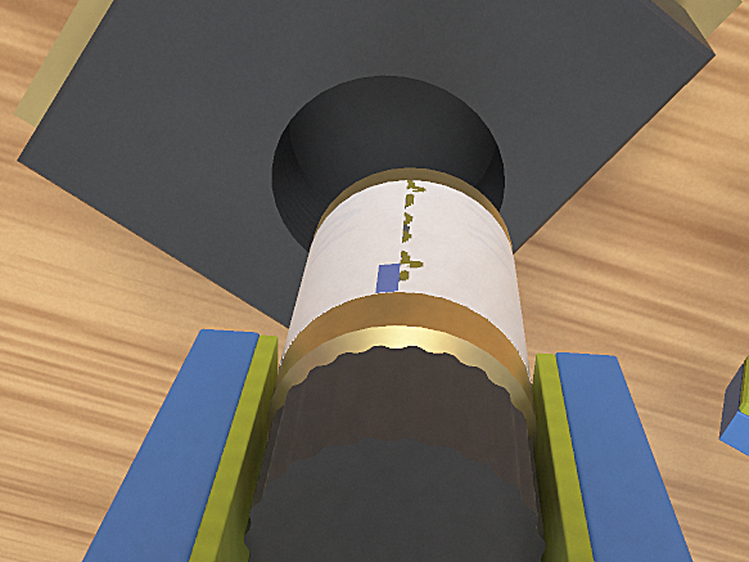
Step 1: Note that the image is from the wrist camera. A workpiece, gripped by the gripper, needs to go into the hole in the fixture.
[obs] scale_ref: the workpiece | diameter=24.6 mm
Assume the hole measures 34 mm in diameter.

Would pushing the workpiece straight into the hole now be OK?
Not yet. Tilt the workpiece's rear end 4° away from the viewer, pivoting on its leading end. Move the workpiece 4.0 mm to the left. Then slide it straight in.
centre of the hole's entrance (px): (387, 185)
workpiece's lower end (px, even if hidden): (411, 253)
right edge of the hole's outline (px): (503, 194)
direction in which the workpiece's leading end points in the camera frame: [0.07, -0.47, 0.88]
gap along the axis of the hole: 21.7 mm
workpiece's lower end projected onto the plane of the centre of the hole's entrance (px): (415, 172)
